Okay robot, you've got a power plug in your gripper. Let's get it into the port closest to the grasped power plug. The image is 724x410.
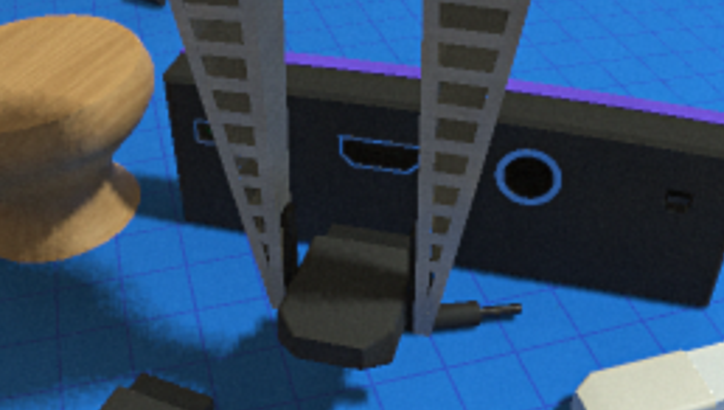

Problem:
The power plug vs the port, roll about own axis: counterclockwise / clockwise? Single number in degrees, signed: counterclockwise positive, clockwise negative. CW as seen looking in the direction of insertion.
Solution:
0

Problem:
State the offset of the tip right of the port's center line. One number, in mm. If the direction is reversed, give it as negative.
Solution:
7.7

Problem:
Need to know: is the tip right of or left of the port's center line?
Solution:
Right

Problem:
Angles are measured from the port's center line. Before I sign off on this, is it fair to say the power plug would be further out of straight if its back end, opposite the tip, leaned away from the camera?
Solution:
No

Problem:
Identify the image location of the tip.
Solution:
(373, 241)

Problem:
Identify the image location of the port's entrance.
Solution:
(380, 155)

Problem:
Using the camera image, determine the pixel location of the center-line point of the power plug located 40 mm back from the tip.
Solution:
(334, 337)

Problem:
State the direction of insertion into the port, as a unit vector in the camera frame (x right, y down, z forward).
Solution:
[0.29, -0.63, 0.72]

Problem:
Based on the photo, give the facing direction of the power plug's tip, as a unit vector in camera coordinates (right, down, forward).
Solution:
[0.29, -0.60, 0.75]

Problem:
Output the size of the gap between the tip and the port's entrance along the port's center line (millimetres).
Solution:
36.0 mm

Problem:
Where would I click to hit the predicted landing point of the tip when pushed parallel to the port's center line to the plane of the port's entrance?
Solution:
(401, 169)

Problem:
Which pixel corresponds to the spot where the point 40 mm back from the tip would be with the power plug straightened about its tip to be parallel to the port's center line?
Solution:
(334, 342)
